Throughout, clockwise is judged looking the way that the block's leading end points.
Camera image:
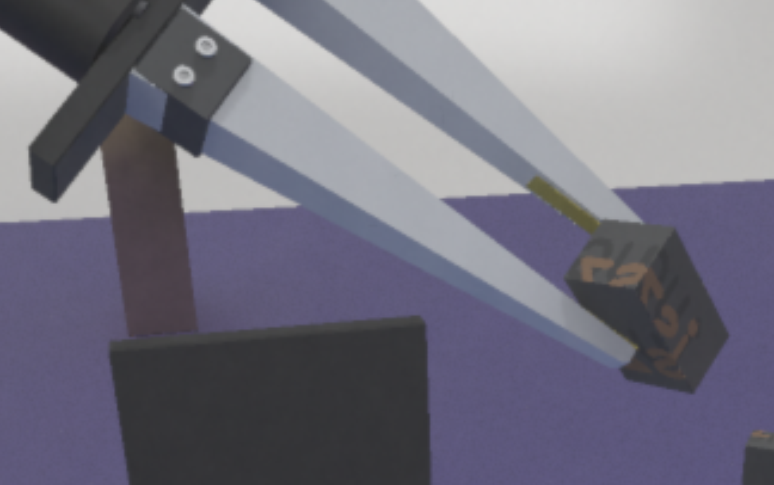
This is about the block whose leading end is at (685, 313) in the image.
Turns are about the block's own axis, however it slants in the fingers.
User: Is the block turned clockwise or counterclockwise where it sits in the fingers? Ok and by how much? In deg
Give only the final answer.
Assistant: Counterclockwise, 4 degrees
